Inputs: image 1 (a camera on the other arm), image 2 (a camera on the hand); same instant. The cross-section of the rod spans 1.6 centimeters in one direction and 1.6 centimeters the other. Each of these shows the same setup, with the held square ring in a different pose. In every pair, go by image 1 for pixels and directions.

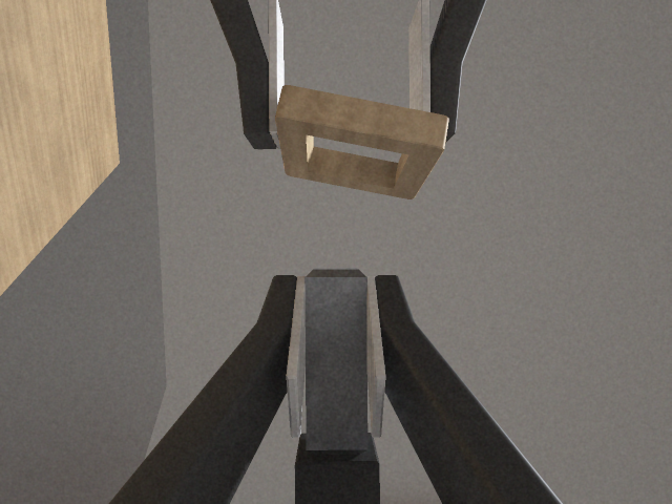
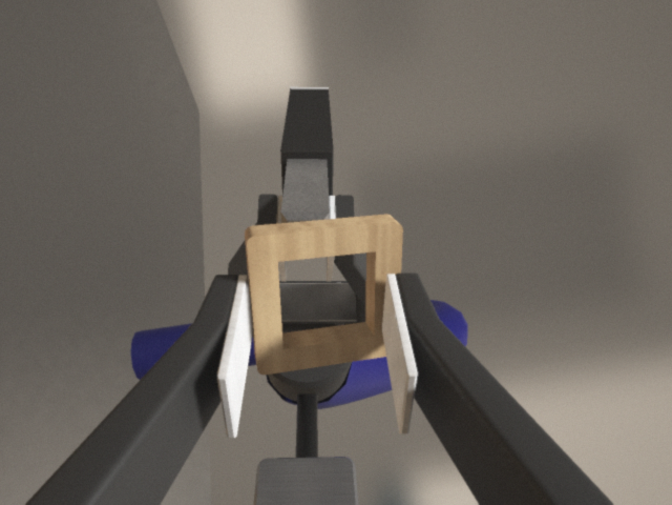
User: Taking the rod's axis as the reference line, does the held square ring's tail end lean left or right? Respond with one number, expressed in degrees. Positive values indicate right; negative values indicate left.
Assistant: 11

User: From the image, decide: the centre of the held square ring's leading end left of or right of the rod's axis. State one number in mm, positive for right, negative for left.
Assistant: 5

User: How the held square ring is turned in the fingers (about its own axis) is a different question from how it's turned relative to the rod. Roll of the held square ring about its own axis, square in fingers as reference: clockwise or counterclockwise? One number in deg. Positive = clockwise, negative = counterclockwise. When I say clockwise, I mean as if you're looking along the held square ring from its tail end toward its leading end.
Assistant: -1

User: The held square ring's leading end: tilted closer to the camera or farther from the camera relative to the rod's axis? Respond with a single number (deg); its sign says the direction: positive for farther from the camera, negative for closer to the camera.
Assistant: -11

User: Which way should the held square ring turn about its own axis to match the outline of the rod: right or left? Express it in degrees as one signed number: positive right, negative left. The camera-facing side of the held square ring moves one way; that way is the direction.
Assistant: 0
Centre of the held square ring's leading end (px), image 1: [353, 164]
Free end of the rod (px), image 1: [335, 268]
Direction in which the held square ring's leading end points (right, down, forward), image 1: [-0.19, 0.96, -0.20]
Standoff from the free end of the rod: 29 mm

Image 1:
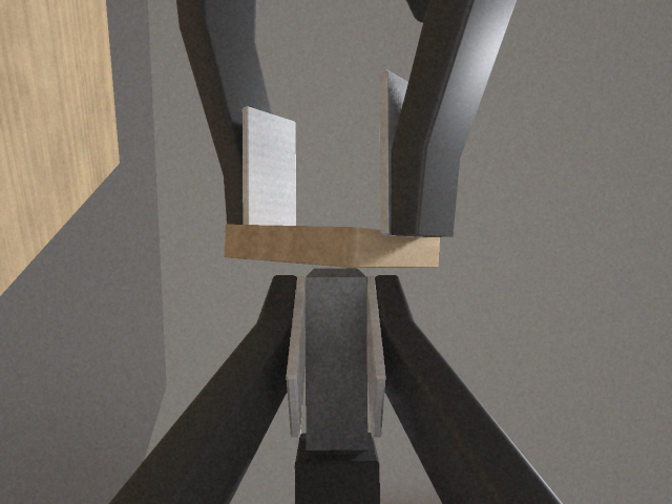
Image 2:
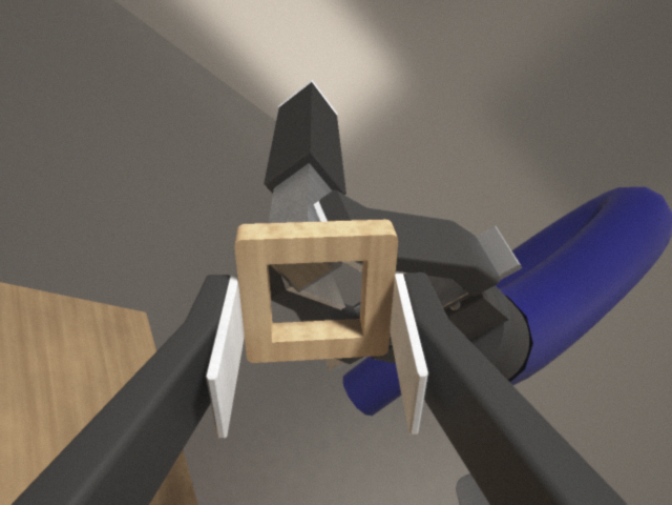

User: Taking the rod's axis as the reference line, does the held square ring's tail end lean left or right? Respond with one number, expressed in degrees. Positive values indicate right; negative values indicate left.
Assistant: 3

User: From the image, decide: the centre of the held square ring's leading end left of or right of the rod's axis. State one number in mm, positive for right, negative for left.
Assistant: 0

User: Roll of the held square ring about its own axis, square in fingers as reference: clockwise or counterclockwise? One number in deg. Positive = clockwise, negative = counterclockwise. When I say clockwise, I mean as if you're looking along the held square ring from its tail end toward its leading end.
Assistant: 0

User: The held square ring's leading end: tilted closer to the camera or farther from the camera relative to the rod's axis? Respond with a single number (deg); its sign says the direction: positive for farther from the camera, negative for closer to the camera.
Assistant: 1
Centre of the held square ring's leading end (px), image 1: [334, 262]
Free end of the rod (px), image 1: [335, 268]
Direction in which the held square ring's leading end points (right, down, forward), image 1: [-0.05, 1.00, 0.01]
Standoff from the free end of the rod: 2 mm

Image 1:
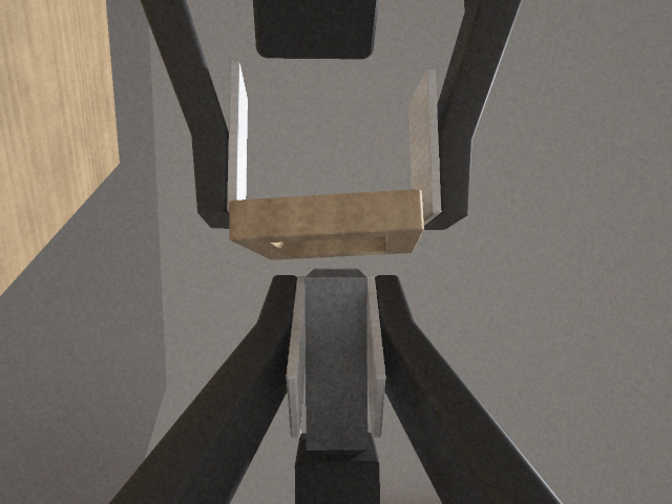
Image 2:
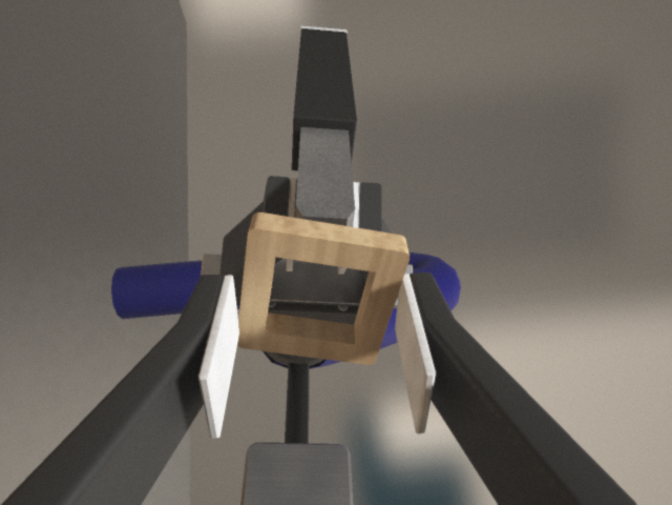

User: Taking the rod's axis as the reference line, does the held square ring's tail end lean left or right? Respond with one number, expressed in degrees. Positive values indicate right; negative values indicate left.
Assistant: -2

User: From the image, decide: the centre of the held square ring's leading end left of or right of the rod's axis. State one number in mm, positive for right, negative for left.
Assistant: 0

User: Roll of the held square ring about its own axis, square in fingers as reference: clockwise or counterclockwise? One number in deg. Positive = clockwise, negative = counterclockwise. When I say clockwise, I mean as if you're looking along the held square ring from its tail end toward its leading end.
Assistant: 10

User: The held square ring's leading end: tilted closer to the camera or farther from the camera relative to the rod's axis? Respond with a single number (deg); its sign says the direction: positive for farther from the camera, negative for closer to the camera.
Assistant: -7

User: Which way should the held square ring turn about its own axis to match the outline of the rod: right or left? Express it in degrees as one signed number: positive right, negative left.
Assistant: 6
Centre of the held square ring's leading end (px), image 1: [333, 247]
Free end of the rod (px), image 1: [335, 268]
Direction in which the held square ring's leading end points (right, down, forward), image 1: [0.04, 0.99, -0.13]
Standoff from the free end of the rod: 6 mm

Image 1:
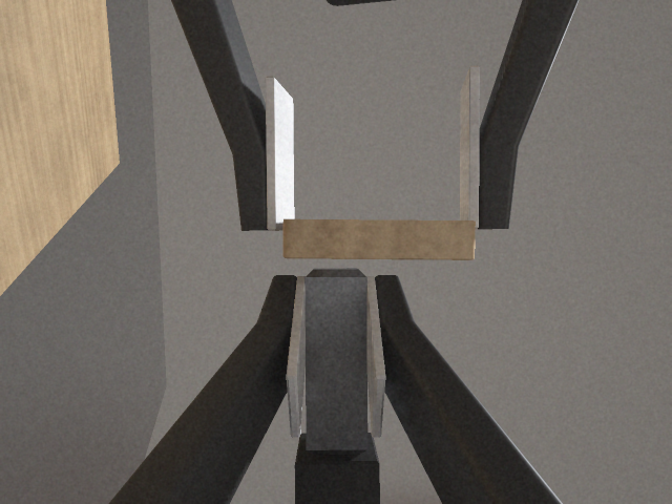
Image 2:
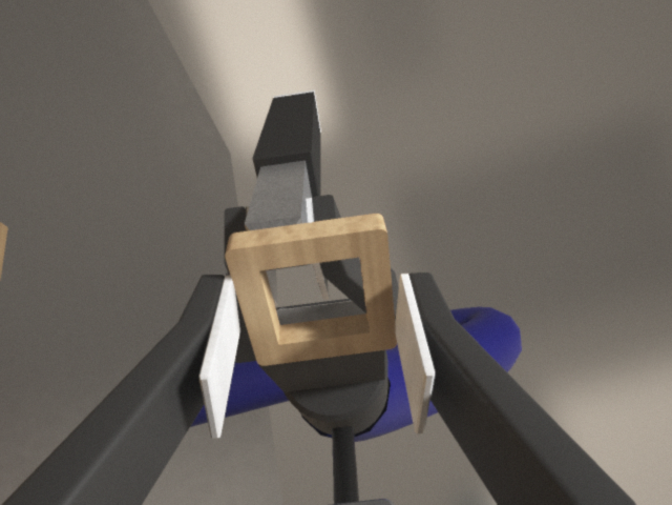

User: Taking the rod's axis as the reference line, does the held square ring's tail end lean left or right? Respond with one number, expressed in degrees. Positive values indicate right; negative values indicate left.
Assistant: 1

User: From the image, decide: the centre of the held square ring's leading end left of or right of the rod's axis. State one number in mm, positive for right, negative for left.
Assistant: 10

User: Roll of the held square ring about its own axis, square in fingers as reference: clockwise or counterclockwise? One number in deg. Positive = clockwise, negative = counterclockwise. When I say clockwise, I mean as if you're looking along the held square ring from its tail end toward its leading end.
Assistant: -8

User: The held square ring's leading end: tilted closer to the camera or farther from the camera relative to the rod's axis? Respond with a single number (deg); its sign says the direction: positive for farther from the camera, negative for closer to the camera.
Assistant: 3

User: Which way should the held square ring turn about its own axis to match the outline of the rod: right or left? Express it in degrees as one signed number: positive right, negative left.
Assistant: 0
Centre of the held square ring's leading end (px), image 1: [372, 254]
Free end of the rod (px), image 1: [335, 268]
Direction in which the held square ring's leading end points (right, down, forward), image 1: [-0.01, 1.00, 0.05]
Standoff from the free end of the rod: 4 mm

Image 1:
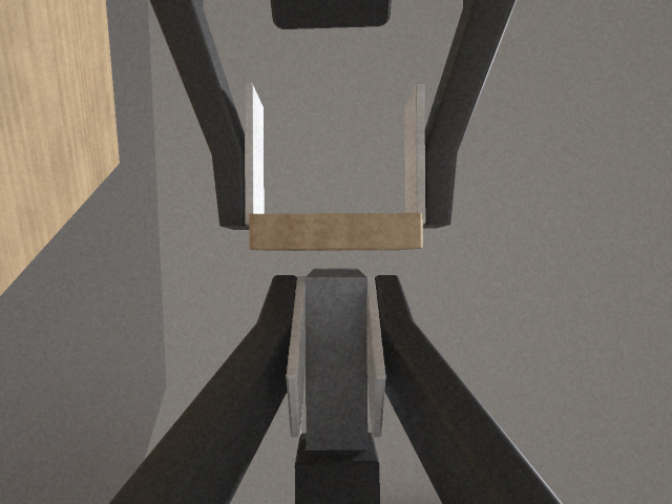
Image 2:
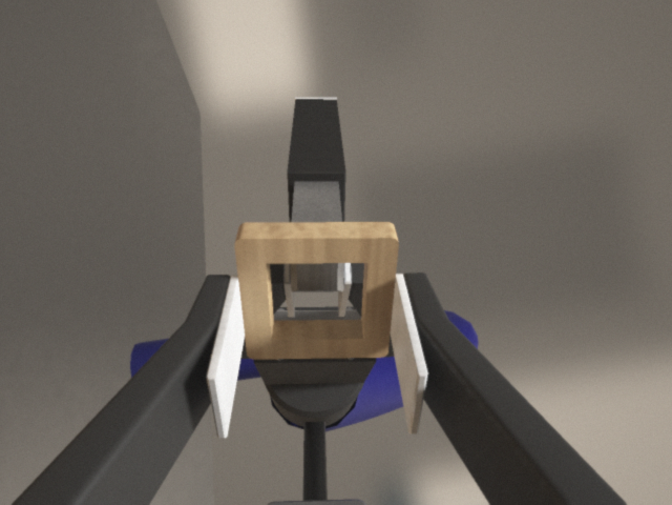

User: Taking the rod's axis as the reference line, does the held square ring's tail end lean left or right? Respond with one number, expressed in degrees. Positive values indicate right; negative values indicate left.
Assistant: 0

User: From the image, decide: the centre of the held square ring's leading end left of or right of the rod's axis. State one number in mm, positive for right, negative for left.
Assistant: 0

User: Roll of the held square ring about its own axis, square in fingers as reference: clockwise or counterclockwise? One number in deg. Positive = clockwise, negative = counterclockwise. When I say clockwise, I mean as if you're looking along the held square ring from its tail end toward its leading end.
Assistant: 0

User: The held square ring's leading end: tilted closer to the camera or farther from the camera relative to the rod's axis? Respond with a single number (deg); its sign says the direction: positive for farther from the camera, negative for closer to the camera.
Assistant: 0

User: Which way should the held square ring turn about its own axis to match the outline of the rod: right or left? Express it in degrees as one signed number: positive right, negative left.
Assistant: 0
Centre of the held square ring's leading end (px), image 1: [335, 250]
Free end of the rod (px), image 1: [335, 268]
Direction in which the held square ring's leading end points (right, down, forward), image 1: [0.01, 1.00, -0.01]
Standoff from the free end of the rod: 5 mm

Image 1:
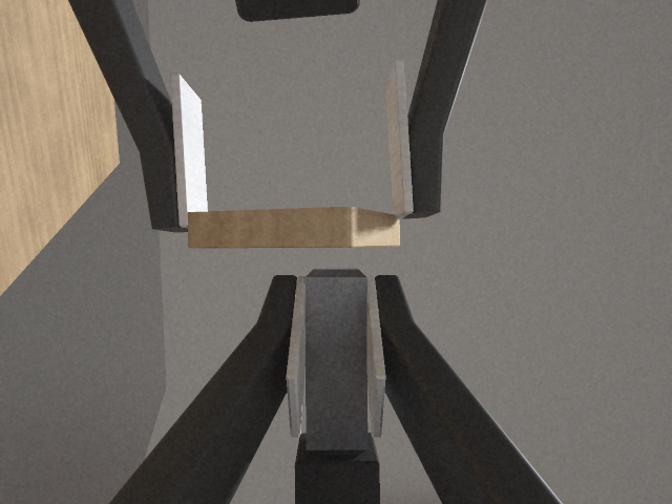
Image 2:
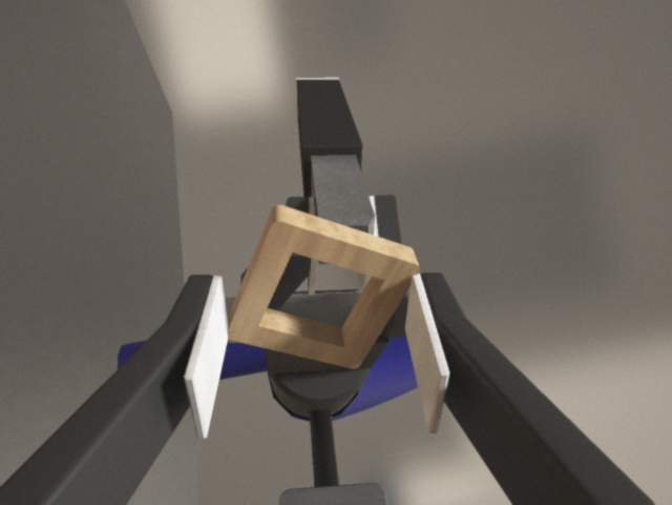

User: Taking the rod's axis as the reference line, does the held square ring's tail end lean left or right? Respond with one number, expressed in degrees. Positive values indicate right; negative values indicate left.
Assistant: 0

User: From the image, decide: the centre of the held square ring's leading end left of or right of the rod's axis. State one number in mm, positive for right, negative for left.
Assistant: -9

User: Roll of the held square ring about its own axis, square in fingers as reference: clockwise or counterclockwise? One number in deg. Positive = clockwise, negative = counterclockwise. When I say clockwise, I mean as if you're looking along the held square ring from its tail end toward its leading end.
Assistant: 23

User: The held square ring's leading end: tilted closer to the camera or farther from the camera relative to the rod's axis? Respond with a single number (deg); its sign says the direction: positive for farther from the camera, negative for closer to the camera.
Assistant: 1

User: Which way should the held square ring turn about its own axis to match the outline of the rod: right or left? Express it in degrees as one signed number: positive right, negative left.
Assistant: 23
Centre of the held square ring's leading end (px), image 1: [302, 247]
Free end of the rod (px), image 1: [335, 268]
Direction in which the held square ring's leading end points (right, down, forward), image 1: [0.01, 1.00, 0.02]
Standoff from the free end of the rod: 6 mm
